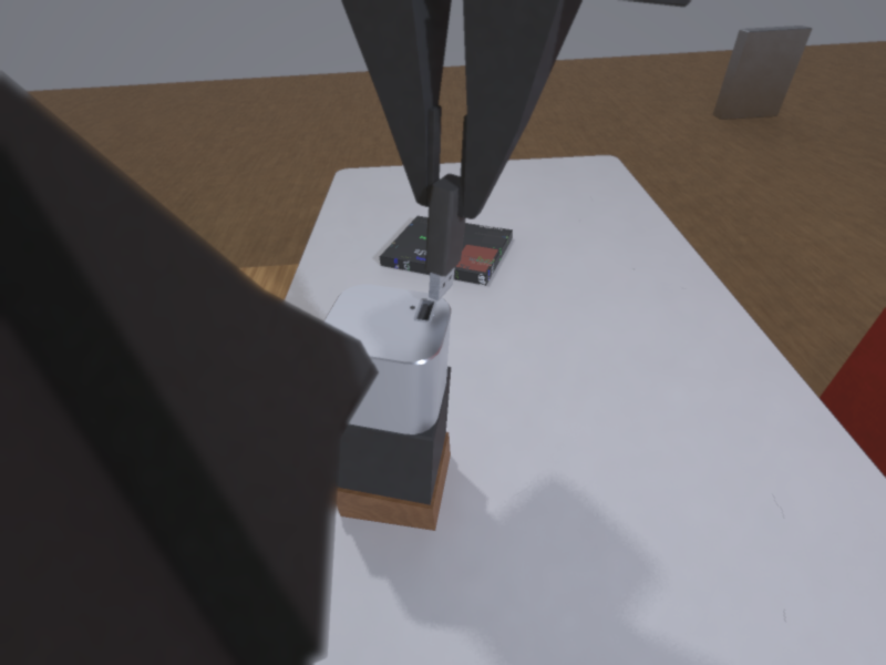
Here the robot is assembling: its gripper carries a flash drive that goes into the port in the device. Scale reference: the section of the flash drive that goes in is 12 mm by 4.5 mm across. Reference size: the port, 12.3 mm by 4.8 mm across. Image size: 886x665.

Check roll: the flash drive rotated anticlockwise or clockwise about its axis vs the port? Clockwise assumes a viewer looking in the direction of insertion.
Clockwise
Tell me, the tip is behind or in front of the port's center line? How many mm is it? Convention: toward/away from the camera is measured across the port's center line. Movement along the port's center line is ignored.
3.8 mm behind
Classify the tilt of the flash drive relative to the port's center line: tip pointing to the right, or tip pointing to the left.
Left
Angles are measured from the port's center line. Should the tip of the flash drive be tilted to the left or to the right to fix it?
The tip should be tilted to the right.
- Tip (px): (440, 291)
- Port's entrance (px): (425, 310)
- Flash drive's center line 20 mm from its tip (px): (444, 246)
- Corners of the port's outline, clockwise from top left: (423, 299), (435, 301), (428, 321), (416, 319)
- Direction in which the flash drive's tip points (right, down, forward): [-0.09, 0.75, 0.66]
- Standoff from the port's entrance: 6.2 mm
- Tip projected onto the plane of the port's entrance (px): (440, 304)
